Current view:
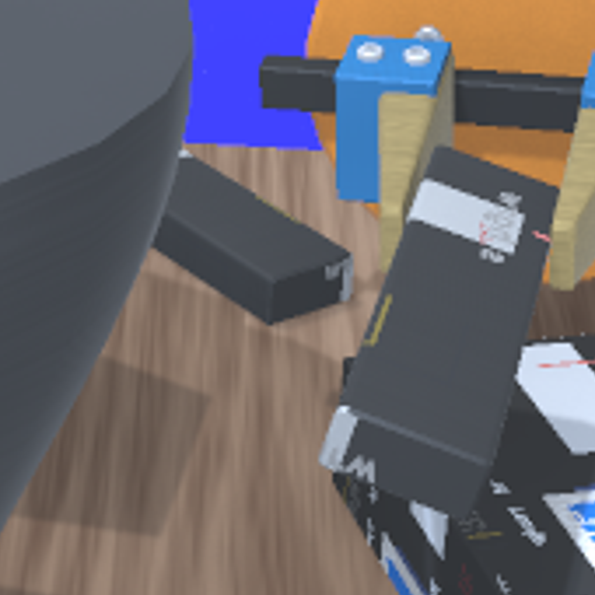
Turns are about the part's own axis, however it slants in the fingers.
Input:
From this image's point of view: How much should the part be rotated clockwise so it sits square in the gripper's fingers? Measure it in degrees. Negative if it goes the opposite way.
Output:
-18
